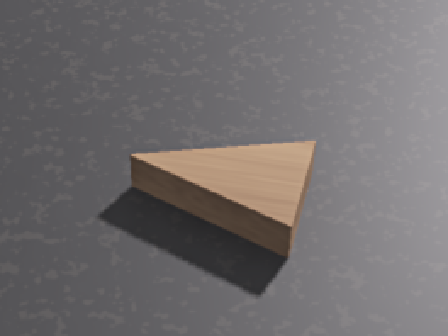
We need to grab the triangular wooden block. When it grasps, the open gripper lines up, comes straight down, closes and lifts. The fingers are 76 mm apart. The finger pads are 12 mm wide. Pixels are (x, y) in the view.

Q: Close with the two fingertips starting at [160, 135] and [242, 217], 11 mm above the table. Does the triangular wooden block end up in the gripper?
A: No.
